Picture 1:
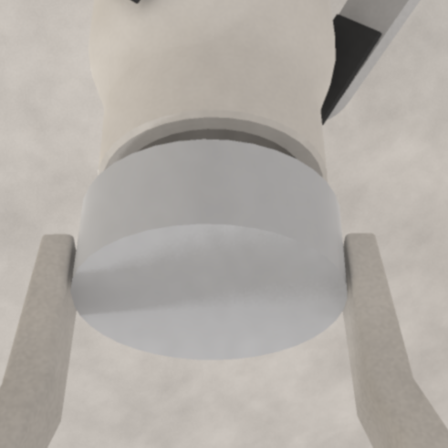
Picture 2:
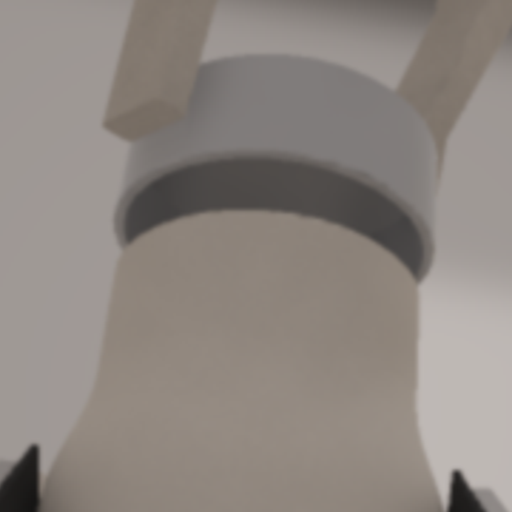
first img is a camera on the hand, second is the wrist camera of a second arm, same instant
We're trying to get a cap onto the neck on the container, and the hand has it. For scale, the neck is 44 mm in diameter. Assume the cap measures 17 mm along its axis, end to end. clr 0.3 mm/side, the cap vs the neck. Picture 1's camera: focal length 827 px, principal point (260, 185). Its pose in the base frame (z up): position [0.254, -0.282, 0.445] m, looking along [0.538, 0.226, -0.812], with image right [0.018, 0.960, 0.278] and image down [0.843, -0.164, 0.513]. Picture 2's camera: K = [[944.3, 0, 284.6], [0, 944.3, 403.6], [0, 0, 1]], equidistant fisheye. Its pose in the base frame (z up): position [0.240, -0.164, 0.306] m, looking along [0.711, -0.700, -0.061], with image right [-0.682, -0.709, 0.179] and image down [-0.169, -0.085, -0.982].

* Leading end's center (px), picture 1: (211, 220)
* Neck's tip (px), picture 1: (213, 189)
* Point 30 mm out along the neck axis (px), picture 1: (213, 331)
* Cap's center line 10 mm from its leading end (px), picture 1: (210, 266)
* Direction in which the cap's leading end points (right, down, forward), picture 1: [-0.02, -0.80, 0.60]
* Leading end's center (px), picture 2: (272, 248)
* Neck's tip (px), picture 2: (266, 290)
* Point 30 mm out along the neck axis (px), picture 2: (283, 126)
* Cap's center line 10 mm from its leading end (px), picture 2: (279, 193)
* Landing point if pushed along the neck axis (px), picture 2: (268, 291)
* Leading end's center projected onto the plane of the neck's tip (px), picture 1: (211, 189)
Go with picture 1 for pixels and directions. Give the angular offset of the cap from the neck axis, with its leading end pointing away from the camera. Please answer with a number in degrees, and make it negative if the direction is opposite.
0
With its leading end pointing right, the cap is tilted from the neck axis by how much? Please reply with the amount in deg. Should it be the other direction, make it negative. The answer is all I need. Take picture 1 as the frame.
1
